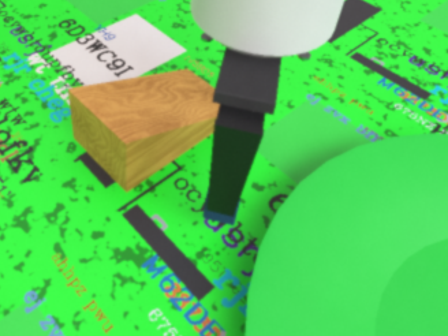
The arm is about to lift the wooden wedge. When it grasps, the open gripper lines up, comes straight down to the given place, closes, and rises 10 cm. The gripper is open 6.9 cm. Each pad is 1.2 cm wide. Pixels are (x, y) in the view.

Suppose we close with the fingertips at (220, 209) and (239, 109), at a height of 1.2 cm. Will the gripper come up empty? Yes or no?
Yes
